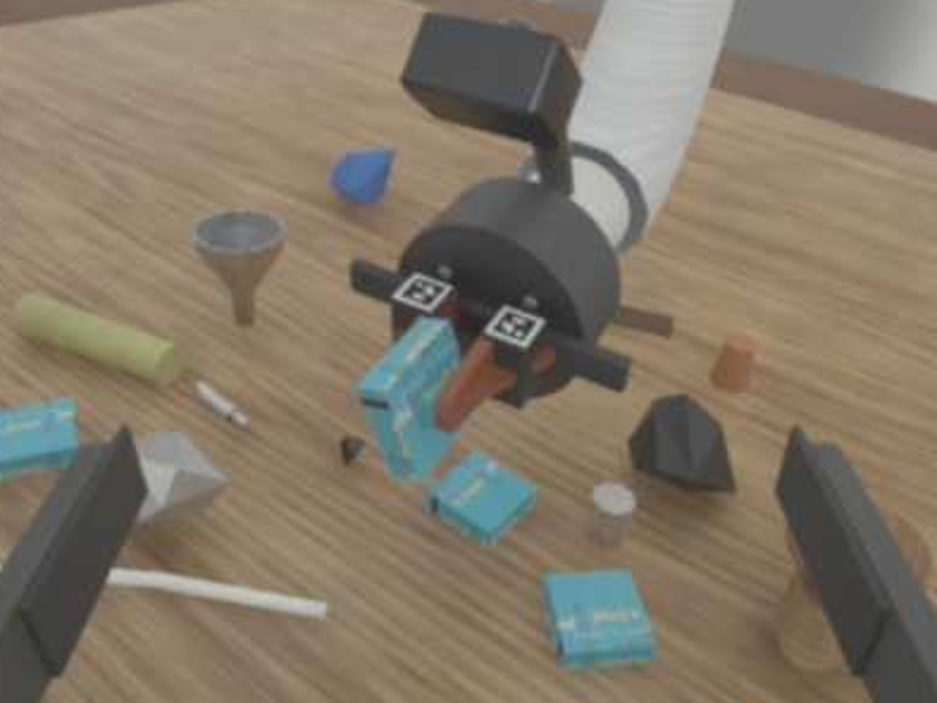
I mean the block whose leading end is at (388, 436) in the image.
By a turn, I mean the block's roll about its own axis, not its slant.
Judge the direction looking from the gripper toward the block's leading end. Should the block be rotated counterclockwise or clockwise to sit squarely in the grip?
counterclockwise
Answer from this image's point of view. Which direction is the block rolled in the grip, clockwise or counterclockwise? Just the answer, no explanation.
counterclockwise
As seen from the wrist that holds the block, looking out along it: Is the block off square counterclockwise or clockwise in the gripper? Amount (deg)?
clockwise, 19 degrees
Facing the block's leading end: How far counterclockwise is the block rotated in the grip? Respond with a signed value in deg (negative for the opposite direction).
19
